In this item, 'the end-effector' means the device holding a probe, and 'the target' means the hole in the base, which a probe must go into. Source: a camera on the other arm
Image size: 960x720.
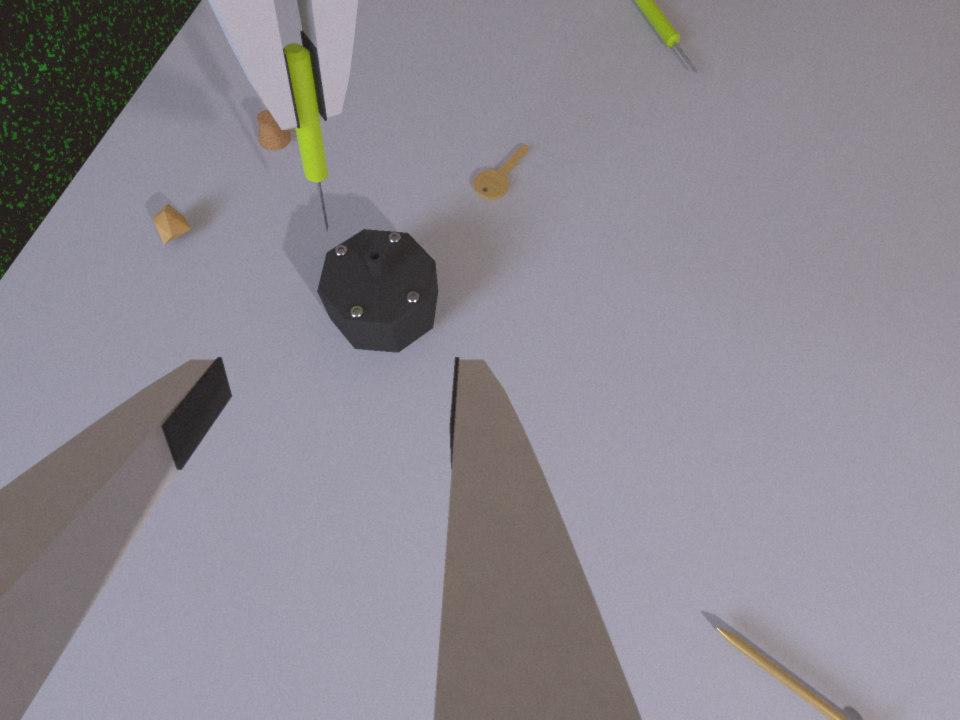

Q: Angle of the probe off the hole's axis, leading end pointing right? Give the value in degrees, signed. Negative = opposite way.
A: -7.1

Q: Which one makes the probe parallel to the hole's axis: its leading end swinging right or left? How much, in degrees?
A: 7.1 degrees right

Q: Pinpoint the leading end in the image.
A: (326, 231)

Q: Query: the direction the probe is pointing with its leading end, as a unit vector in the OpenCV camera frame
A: [-0.11, 0.51, 0.85]

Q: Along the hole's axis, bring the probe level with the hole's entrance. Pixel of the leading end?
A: (329, 238)

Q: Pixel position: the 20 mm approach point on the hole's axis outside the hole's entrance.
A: (368, 231)

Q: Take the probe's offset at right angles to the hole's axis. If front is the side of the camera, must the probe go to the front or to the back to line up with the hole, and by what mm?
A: To the front, 17.9 mm.

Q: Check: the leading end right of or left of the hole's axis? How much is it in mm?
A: 19.4 mm left

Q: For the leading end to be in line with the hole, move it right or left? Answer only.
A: right

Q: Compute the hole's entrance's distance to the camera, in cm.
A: 29.6 cm

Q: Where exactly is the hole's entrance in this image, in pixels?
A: (374, 255)

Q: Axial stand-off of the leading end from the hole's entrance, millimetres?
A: 6.2 mm

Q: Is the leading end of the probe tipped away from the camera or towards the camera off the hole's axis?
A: towards

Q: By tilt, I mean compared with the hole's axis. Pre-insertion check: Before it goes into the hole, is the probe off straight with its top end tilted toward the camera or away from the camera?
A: Its top end is tilted 4.6° away from the camera.
